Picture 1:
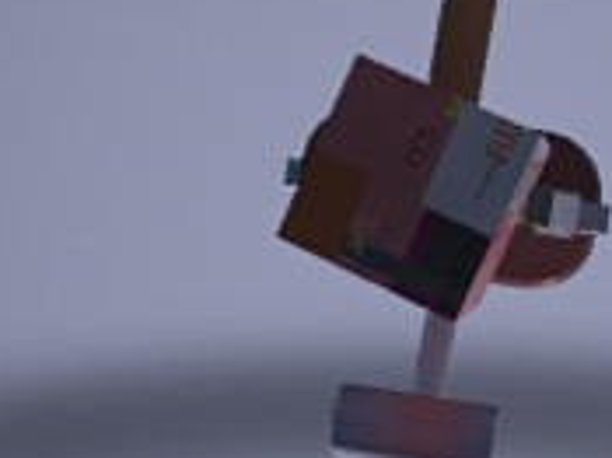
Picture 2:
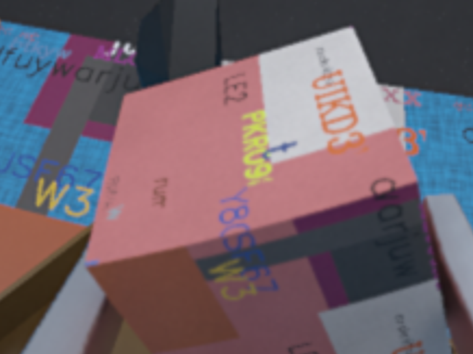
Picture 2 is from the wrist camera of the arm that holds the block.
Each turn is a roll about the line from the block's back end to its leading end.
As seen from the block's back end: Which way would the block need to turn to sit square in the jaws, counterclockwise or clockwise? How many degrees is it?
16° clockwise

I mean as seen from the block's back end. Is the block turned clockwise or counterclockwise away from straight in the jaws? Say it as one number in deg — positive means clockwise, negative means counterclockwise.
-16

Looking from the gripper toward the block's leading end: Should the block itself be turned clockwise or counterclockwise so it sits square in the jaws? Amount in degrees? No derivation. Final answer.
16° clockwise
